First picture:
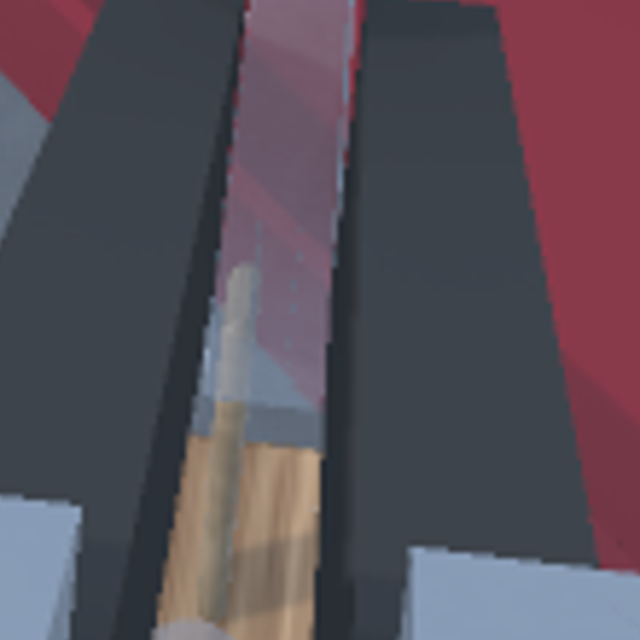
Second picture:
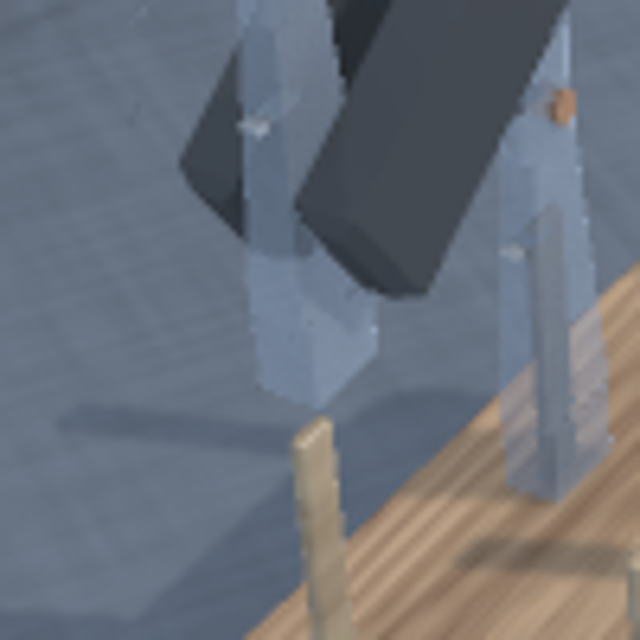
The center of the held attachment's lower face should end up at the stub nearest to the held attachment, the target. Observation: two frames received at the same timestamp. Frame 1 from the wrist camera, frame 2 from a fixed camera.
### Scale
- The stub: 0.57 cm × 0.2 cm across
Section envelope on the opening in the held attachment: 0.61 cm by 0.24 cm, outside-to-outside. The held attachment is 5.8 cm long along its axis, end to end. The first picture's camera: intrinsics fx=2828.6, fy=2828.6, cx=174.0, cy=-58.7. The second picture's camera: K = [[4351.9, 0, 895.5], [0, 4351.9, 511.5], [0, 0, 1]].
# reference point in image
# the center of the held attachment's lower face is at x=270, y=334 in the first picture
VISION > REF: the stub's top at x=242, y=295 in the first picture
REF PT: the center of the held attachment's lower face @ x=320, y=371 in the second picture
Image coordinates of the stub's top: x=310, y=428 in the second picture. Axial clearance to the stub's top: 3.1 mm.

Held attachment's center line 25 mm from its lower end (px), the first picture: x=296, y=54
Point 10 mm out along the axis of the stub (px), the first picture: x=252, y=194
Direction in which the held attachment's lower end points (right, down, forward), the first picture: [-0.03, 0.71, 0.71]
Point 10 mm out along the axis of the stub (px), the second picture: x=301, y=348
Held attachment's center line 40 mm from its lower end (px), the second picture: x=285, y=38
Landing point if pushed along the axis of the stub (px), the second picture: x=322, y=396
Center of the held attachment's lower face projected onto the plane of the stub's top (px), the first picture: x=266, y=364
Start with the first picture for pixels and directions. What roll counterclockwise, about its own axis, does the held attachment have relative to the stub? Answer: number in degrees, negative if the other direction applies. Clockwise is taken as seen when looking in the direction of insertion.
0
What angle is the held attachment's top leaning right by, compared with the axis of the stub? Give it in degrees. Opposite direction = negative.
-1
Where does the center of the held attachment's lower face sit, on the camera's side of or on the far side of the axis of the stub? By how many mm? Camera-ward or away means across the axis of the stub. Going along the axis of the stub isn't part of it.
Camera's side, 5.0 mm
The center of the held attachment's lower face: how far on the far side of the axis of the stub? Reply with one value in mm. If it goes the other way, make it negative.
-5.0
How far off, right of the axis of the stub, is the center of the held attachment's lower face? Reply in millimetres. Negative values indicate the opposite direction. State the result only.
1.9
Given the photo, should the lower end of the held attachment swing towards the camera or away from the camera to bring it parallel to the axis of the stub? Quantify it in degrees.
Away, 1°
